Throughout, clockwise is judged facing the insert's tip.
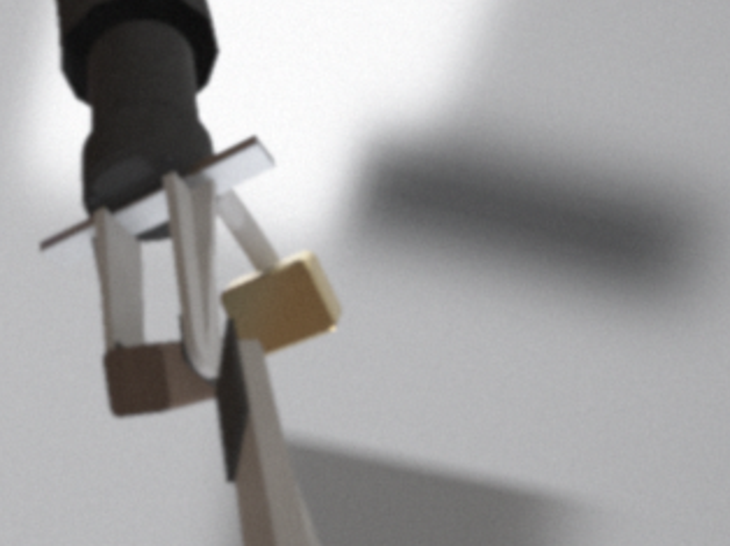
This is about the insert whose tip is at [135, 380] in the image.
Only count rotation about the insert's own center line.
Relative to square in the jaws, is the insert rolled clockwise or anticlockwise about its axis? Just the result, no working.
clockwise
